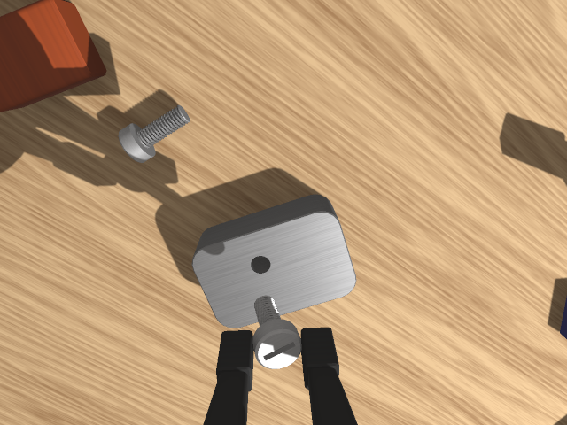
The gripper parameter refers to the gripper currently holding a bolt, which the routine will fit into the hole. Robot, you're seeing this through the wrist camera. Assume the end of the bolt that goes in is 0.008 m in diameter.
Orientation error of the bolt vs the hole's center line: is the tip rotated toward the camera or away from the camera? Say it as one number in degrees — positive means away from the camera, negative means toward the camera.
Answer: 1

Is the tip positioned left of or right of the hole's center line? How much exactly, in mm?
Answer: Right, 2 mm

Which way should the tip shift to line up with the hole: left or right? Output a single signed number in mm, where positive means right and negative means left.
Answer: -2

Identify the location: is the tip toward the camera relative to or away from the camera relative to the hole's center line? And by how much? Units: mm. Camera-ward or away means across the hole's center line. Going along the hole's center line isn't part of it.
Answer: Away, 4 mm

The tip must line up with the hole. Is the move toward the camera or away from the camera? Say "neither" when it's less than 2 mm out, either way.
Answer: Toward

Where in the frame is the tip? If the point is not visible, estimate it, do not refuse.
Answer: (264, 304)

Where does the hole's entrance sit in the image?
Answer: (260, 264)

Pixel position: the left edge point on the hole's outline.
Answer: (250, 264)

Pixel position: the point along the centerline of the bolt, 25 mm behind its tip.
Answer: (278, 348)

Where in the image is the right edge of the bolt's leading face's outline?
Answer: (274, 303)

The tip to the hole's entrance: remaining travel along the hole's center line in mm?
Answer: 22 mm

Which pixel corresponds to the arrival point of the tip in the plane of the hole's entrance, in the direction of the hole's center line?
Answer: (264, 273)

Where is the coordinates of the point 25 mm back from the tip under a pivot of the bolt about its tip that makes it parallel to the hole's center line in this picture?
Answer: (263, 349)
